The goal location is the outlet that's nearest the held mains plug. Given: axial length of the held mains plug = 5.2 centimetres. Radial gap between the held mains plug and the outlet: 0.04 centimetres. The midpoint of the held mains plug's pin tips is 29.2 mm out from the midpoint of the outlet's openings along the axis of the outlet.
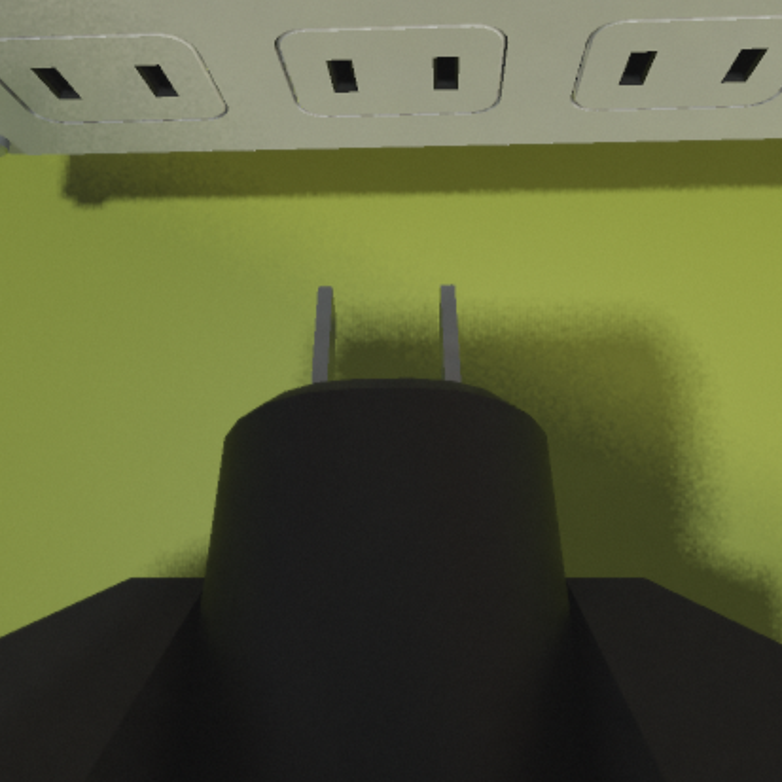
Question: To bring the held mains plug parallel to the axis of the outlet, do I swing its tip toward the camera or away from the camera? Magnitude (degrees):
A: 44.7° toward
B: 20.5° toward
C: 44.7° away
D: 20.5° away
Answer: B
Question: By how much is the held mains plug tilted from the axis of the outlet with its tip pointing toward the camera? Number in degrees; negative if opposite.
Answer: -20.5
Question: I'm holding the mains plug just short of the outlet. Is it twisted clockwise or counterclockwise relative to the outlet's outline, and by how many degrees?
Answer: Clockwise, 2.7 degrees.
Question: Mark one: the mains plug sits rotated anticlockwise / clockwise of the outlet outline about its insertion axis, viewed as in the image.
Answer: clockwise
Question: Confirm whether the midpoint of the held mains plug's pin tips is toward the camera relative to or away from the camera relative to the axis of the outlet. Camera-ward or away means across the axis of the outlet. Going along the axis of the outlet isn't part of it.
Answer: toward
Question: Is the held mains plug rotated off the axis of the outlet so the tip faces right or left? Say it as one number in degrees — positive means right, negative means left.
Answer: -0.2
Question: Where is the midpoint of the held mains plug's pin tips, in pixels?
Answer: [387, 300]
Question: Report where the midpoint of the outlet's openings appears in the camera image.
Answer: [394, 75]
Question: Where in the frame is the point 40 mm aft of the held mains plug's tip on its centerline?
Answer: [385, 738]
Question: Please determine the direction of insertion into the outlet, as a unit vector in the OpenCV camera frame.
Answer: [0.00, -0.94, 0.35]
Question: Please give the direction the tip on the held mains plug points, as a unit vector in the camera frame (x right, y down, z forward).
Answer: [-0.01, -0.76, 0.65]
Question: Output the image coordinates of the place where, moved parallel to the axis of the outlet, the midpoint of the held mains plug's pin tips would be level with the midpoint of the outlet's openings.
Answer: [388, 61]
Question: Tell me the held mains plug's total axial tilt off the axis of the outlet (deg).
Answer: 20.5°
